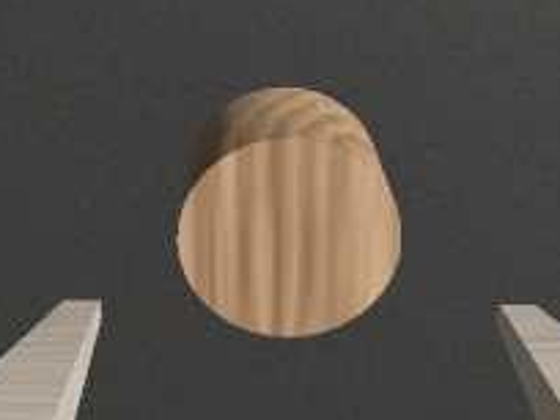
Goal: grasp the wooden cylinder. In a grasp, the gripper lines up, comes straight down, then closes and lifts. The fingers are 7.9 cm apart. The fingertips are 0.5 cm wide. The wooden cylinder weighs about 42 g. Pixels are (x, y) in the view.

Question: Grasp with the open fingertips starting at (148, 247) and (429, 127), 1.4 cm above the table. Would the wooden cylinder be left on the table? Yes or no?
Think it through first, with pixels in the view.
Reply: Way in: clear.
The fingers overlap it by 1.9 cm from their tips.
Width at the pads: 5.1 cm
Once gripped, the pads press on it head-on.
Weight: about 42 g
Center of mass: (286, 206), 0.3 cm horizontally from the middle of where it's gripped
The pads can hold that.
Answer: No
